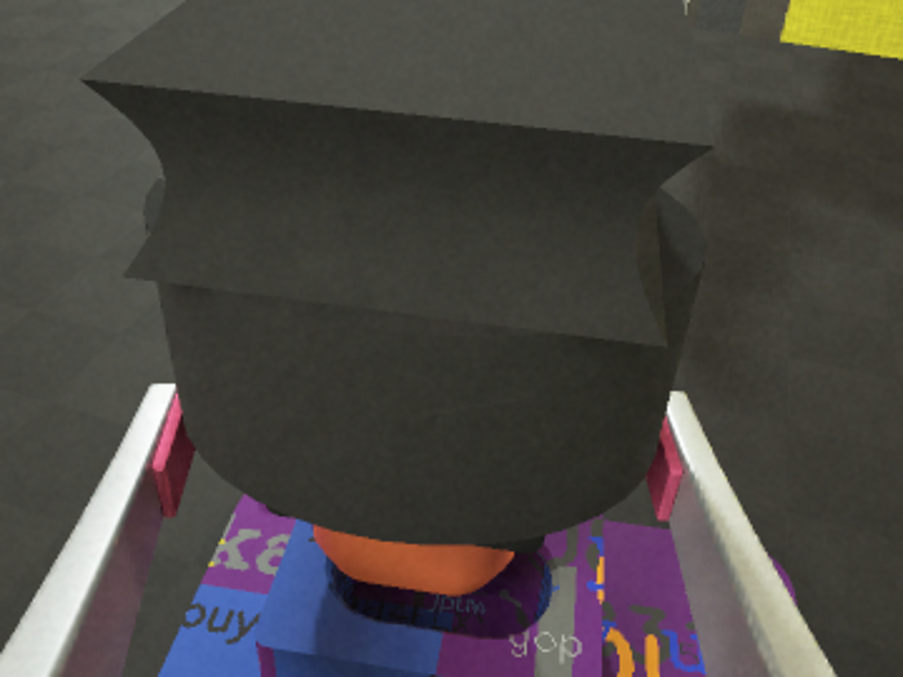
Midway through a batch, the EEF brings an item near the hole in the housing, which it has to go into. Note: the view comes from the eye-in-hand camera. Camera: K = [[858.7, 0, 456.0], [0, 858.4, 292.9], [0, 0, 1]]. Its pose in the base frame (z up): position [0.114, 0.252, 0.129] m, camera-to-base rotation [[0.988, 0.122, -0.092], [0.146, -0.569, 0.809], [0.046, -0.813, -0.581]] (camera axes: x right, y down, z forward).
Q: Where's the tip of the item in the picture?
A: [413, 551]
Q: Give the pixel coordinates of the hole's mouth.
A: [442, 568]
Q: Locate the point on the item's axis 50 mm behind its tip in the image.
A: [422, 250]
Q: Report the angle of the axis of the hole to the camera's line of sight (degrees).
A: 37°
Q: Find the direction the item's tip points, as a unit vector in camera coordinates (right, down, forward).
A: [-0.05, 0.81, 0.58]
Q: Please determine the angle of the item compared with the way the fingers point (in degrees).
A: 90°
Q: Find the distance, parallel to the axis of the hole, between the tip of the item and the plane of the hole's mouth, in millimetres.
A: 2.0 mm
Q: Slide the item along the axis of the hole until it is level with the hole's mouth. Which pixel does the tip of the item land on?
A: [413, 559]
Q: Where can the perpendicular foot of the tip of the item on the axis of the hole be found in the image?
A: [442, 559]
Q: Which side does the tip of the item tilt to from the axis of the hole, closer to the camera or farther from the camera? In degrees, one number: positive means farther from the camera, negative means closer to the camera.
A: 0
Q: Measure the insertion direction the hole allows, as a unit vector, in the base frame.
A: [0.00, 0.00, -1.00]
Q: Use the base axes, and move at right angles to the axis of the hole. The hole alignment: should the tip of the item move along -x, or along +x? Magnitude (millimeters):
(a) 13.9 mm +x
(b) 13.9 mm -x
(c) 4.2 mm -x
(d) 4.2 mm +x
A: d
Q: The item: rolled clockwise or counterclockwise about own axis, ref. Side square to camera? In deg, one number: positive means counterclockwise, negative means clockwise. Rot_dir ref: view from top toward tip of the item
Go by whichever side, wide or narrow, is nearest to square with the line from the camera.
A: -10
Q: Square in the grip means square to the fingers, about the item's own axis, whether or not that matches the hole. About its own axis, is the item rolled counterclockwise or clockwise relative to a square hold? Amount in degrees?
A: Clockwise, 10°
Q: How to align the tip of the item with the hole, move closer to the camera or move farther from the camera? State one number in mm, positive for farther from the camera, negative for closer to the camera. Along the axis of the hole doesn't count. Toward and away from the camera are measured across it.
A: -1.2
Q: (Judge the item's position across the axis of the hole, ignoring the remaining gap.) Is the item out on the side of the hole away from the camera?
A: Yes
